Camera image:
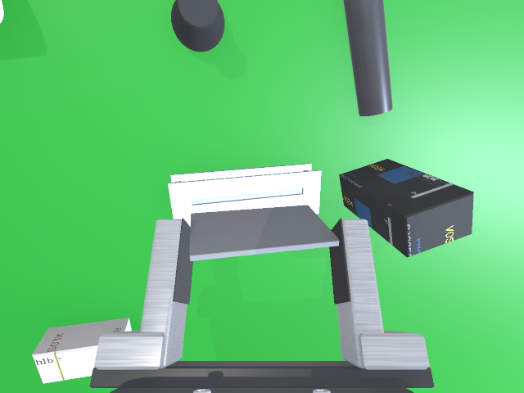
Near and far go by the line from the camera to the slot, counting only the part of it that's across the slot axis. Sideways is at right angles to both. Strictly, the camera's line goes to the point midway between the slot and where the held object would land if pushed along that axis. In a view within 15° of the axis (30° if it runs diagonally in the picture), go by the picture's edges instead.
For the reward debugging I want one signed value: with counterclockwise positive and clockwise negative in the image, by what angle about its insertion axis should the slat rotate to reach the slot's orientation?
2°
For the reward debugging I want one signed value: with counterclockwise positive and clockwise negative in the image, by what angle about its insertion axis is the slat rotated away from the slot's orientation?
-2°
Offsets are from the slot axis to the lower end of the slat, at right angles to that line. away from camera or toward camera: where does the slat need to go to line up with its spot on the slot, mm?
toward camera, 2.8 mm
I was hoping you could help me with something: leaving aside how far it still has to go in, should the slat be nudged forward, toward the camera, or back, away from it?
forward
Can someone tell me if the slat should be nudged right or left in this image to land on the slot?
It should be nudged right.
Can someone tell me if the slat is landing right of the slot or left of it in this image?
It's landing left of it.
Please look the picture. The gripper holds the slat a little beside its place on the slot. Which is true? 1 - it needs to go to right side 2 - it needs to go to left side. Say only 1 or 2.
1
